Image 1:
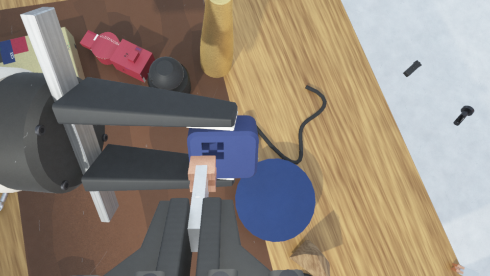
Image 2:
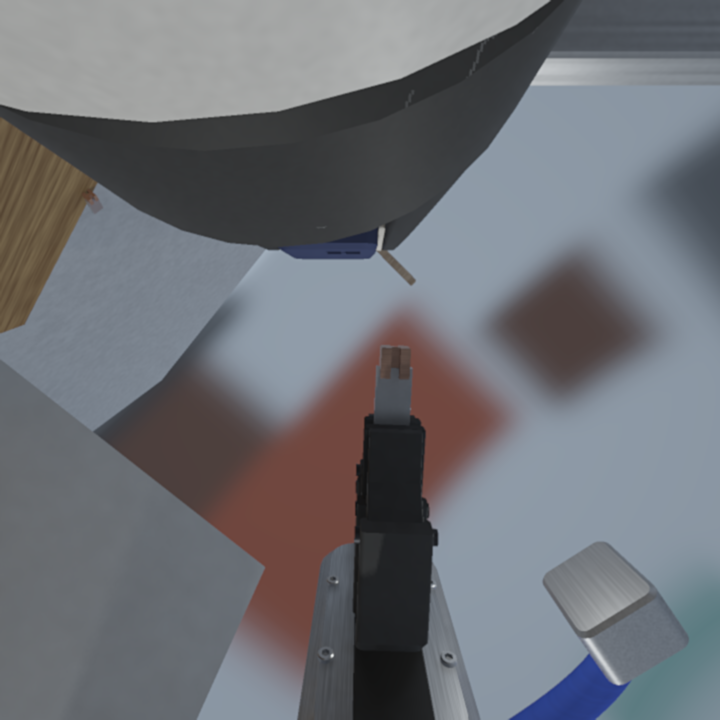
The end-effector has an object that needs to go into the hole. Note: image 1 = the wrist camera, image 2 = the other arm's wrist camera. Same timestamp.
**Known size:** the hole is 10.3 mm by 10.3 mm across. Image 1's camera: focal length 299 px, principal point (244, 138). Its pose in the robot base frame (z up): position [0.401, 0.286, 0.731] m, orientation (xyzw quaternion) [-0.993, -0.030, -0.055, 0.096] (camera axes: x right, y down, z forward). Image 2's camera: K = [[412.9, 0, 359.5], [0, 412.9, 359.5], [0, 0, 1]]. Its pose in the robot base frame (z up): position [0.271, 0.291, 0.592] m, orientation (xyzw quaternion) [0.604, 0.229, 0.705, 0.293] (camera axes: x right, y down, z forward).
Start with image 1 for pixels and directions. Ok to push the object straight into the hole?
Not yet. Tilt the object's back end 2° closer to the camera, pivoting on its tip. Move the object 3 mm right and 16 mm farther from the camera. Then slide it straight in.

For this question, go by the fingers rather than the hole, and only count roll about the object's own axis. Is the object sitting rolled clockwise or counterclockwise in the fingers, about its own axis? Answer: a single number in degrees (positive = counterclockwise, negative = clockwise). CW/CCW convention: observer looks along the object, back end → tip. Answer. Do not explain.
0

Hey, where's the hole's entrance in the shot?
(212, 151)

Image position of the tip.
(204, 164)

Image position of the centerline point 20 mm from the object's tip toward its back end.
(199, 207)

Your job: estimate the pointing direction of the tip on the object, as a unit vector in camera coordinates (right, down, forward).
[-0.04, -0.61, 0.79]

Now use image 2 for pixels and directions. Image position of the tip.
(395, 346)

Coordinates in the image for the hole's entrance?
(343, 253)

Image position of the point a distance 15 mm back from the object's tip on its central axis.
(392, 393)

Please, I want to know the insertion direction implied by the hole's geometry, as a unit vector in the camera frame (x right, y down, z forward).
[0.00, -0.99, -0.15]

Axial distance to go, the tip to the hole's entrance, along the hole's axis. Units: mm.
29 mm

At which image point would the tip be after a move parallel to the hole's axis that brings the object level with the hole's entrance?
(396, 252)

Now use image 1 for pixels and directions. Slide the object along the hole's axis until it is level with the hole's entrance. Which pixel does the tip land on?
(207, 122)

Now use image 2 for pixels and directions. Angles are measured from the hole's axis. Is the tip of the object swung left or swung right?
It's swung right.

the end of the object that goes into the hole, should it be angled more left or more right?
left
